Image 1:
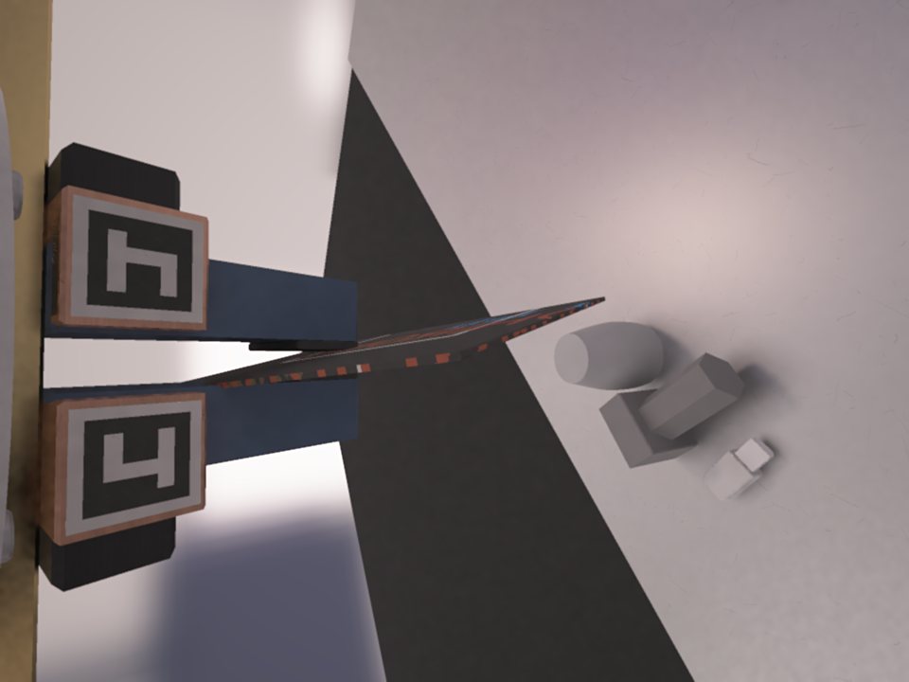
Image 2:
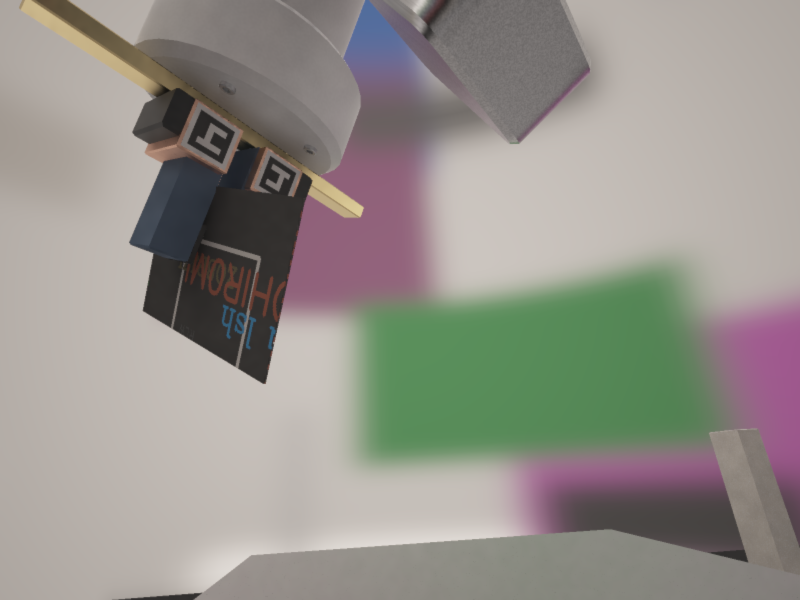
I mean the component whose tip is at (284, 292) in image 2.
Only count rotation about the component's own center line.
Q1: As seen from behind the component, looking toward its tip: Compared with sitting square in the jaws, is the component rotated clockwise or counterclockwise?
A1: clockwise
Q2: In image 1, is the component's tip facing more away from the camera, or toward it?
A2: toward
